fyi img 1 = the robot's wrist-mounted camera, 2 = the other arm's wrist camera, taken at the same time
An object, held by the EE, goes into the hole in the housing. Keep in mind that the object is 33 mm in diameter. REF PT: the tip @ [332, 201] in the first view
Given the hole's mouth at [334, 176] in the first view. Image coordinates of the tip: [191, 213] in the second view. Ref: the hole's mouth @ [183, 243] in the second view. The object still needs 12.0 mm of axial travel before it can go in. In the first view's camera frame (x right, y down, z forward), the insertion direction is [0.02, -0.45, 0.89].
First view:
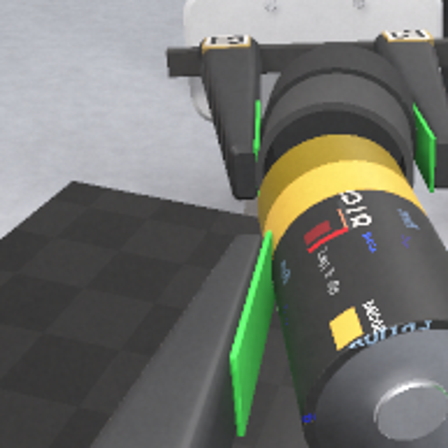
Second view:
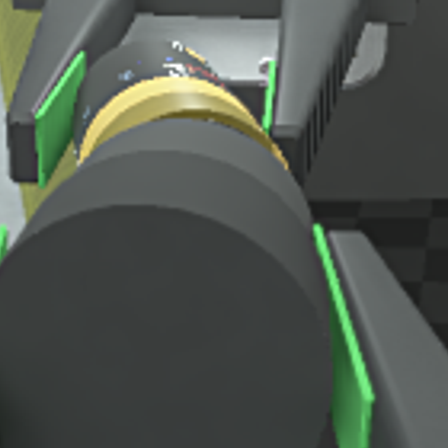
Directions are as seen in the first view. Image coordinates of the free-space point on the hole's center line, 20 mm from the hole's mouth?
[330, 220]
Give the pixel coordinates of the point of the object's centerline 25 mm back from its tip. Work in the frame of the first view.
[357, 267]
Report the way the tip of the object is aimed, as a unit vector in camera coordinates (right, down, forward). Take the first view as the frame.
[-0.22, -0.47, 0.85]
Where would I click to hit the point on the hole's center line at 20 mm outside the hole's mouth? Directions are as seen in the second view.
[196, 195]
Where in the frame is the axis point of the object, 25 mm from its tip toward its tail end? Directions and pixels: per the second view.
[171, 166]
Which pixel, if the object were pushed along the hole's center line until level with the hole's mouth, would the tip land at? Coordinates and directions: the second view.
[183, 243]
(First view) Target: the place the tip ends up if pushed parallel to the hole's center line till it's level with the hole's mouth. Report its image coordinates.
[334, 176]
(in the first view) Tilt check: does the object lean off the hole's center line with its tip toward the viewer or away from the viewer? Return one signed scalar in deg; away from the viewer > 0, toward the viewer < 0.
0
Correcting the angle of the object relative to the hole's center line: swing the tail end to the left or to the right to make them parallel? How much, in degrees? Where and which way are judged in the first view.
14° left
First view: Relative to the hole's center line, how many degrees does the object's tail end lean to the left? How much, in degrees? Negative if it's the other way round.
-14
